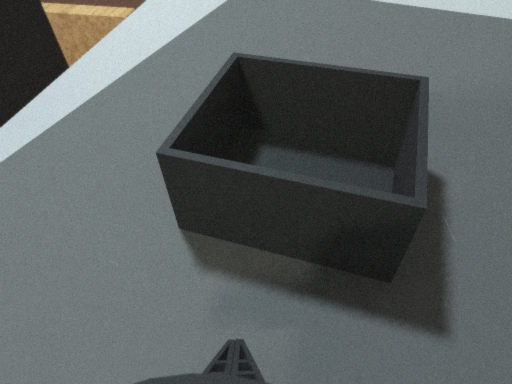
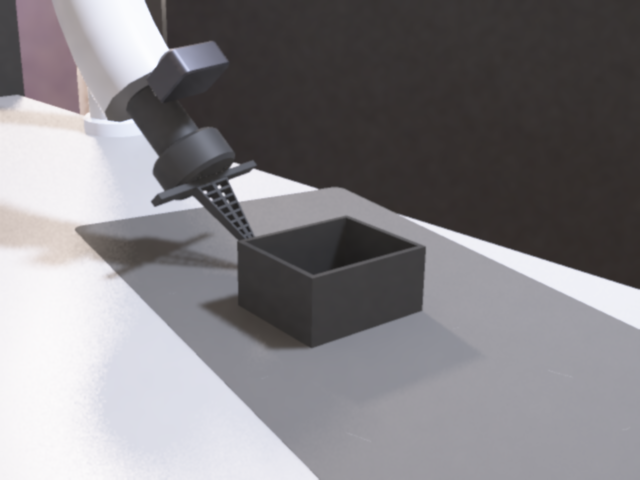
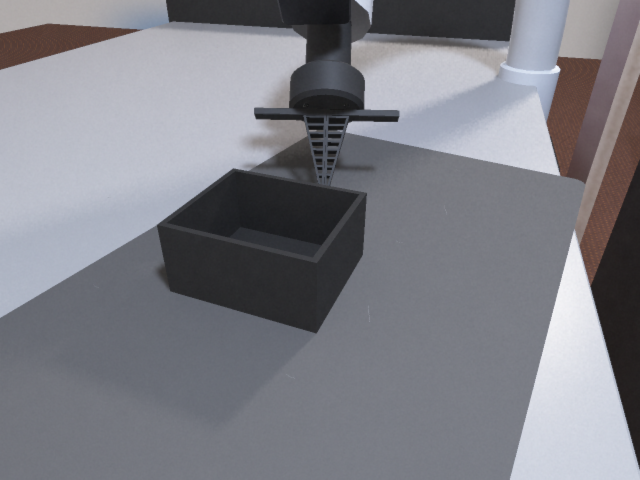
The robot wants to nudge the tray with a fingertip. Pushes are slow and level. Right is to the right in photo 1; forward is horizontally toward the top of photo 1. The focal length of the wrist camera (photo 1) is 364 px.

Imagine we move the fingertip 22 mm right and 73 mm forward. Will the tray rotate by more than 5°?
No

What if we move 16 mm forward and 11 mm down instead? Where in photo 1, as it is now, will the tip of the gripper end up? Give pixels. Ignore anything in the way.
[239, 318]
